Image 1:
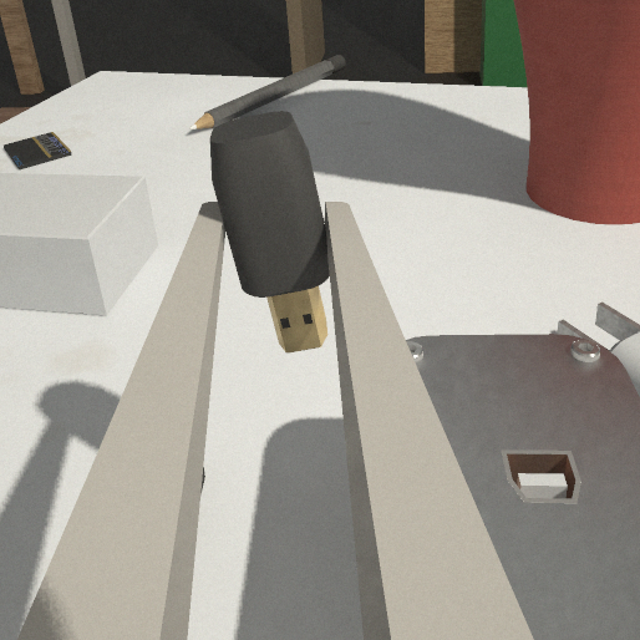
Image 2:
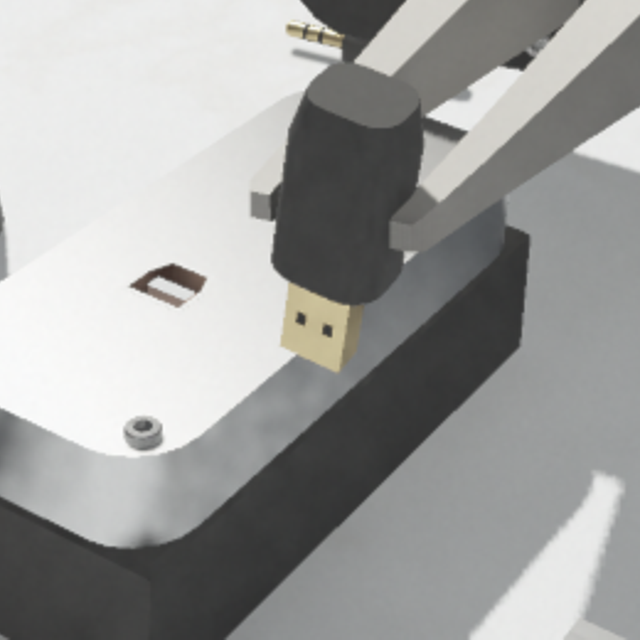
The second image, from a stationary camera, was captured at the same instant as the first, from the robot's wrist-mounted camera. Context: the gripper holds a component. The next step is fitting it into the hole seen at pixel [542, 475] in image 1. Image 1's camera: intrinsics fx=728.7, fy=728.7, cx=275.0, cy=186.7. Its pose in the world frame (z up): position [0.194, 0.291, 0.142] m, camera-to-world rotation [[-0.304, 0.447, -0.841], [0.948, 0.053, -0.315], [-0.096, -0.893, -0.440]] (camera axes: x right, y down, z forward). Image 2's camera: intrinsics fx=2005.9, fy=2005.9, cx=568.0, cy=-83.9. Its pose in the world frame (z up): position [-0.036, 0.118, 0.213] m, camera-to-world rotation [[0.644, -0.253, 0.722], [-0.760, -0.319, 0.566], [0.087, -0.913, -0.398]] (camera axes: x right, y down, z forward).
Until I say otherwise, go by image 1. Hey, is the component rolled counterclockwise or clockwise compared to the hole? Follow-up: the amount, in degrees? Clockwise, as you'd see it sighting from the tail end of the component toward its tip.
counterclockwise, 6°
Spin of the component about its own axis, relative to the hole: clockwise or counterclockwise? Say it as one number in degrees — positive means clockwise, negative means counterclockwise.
-6
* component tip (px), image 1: (303, 337)
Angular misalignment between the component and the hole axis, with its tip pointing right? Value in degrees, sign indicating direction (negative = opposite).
8
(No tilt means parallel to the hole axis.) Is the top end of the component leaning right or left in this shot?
Left.
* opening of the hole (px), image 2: (171, 283)
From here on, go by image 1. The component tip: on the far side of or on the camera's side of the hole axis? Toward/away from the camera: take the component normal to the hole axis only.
far side
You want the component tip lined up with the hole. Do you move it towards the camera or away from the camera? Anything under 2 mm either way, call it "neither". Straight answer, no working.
towards
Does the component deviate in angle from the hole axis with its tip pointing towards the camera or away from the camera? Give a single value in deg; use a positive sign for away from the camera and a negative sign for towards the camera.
-2
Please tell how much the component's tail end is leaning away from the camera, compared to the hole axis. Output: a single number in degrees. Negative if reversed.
2
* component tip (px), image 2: (323, 343)
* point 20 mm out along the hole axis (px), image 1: (552, 367)
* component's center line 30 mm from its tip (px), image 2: (355, 141)
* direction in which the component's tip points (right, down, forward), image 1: [0.22, 0.90, 0.38]
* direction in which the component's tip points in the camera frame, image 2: [-0.18, 0.86, 0.48]
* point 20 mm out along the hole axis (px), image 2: (172, 155)
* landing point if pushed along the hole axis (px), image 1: (309, 402)
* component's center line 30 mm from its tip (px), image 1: (261, 168)
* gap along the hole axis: 13.6 mm
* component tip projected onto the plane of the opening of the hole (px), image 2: (319, 435)
